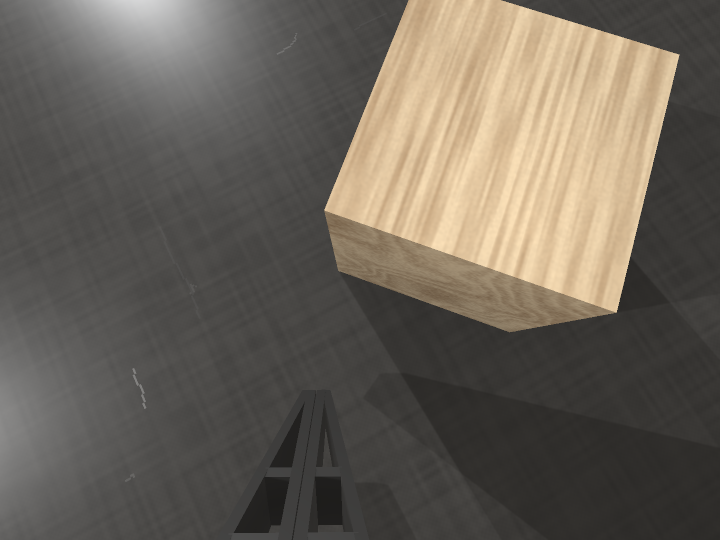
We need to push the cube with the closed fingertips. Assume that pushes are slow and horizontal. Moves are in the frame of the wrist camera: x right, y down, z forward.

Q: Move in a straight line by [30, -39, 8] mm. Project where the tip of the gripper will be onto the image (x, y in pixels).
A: [435, 236]

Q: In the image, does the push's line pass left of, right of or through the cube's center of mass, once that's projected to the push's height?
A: Through it

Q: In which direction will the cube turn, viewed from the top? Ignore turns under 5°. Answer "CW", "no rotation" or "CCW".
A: no rotation

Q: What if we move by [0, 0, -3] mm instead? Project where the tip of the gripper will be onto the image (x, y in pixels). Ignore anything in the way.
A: [315, 405]
